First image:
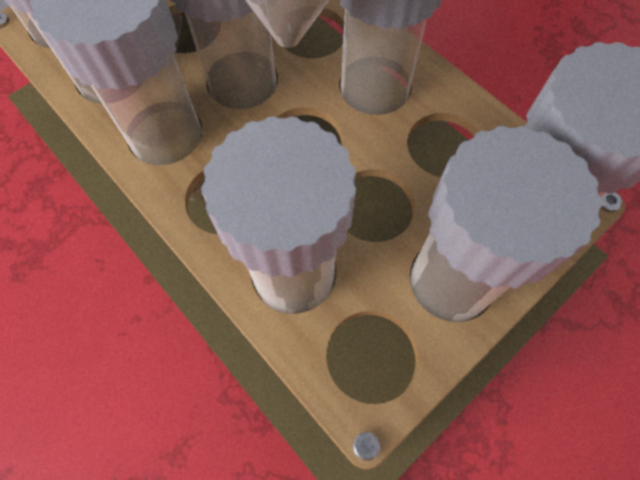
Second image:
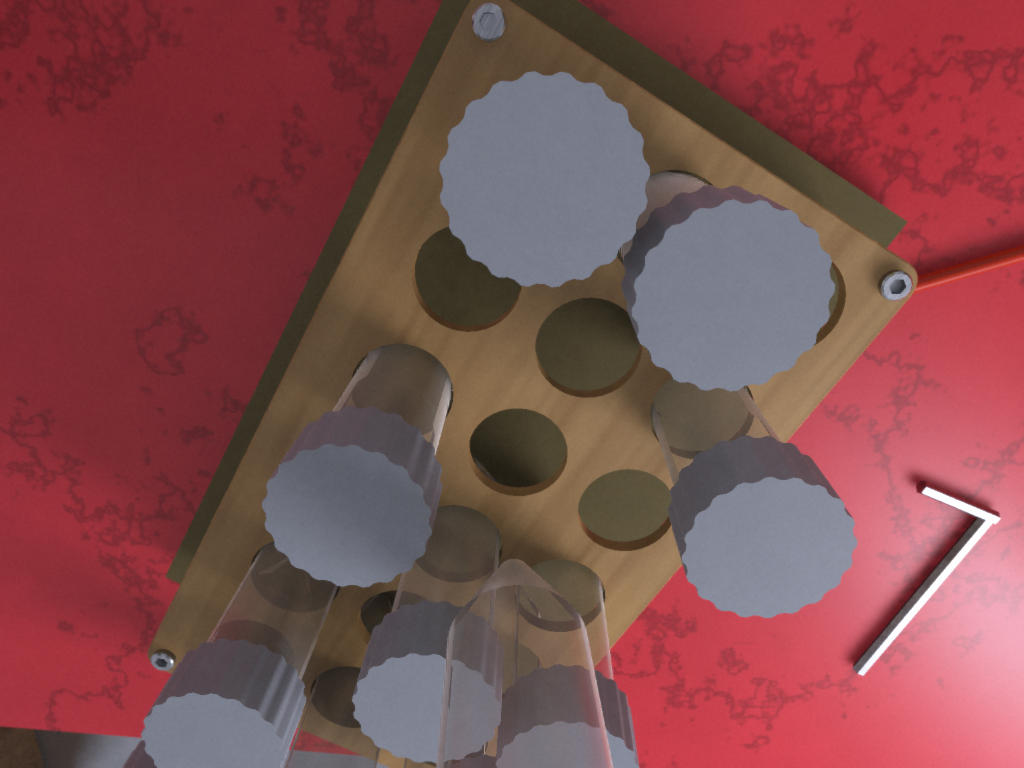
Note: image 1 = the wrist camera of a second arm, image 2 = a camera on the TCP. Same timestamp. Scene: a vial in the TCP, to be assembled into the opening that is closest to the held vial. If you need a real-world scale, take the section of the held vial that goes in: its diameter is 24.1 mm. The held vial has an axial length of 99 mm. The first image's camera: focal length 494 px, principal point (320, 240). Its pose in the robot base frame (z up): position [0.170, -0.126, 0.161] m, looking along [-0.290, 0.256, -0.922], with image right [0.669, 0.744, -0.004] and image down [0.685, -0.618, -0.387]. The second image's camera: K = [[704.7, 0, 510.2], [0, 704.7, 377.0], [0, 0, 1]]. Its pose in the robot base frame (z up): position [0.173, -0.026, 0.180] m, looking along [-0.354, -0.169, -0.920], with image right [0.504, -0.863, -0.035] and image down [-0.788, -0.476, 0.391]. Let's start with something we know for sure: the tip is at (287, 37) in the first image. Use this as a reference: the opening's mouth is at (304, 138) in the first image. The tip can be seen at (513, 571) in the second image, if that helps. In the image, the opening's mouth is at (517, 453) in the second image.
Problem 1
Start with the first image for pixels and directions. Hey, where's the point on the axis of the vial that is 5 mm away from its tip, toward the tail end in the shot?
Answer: (287, 23)

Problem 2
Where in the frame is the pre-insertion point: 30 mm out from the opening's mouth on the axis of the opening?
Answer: (300, 76)

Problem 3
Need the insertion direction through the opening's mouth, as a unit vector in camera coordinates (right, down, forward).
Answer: [0.00, 0.39, 0.92]

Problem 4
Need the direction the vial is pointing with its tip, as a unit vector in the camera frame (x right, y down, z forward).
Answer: [-0.05, 0.31, 0.95]

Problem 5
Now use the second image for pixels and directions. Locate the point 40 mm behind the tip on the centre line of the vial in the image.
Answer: (522, 729)

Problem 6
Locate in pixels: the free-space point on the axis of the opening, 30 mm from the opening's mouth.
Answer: (514, 521)

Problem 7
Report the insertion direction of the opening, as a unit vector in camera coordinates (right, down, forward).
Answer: [0.04, -0.39, 0.92]

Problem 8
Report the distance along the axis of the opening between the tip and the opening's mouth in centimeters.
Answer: 4.36 cm

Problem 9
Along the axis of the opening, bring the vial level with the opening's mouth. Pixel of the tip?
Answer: (519, 462)

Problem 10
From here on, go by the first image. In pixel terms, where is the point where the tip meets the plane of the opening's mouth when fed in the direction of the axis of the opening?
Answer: (296, 137)

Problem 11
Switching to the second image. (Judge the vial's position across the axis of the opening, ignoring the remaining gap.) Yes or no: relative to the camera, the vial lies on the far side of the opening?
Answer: Yes

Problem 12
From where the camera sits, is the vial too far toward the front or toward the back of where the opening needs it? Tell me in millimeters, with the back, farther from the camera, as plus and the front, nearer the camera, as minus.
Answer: +2.7 mm

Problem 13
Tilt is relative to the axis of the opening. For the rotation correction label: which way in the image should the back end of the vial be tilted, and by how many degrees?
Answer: Left, 3°

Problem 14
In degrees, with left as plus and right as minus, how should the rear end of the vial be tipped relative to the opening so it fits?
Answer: +3°

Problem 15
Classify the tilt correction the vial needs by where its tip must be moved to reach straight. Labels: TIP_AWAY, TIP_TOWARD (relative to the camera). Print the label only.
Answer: TIP_TOWARD
